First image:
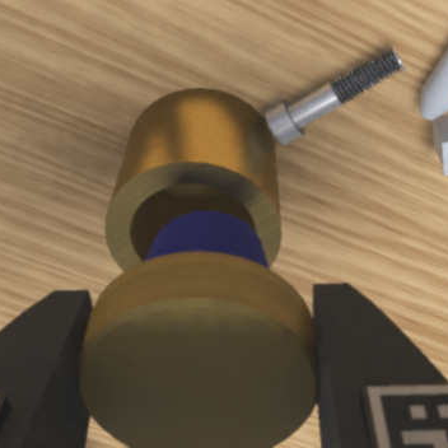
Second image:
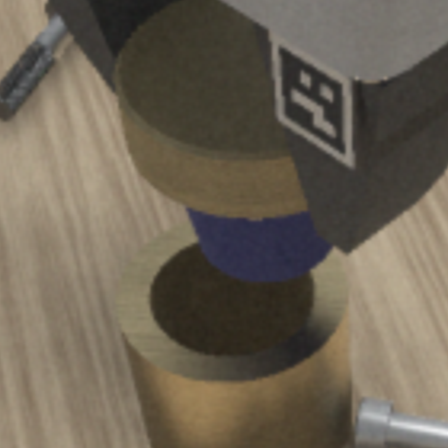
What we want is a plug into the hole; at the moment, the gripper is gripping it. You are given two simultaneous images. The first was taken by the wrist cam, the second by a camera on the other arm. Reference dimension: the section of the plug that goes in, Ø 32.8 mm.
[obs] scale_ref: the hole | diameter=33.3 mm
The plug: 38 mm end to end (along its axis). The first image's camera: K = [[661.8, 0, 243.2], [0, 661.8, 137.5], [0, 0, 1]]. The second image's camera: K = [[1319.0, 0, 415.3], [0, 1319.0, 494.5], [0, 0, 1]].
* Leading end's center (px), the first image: (208, 255)
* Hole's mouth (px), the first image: (193, 235)
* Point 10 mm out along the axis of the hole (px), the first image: (190, 261)
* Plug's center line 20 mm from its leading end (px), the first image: (203, 318)
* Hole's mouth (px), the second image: (232, 293)
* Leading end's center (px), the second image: (268, 231)
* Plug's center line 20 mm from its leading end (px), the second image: (260, 149)
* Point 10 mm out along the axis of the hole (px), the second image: (227, 257)
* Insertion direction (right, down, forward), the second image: [-0.02, 0.56, 0.83]
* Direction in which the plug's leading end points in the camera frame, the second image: [-0.02, 0.56, 0.83]
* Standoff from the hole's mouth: 15.7 mm
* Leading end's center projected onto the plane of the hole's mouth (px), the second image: (274, 288)
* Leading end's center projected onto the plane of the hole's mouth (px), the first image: (211, 215)
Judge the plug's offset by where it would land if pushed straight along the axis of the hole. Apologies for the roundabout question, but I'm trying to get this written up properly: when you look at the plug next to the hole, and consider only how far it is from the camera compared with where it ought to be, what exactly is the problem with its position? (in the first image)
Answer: It's too close to the camera
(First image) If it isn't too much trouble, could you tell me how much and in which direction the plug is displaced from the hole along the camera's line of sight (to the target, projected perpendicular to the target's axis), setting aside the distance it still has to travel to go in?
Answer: 7.3 mm toward the camera
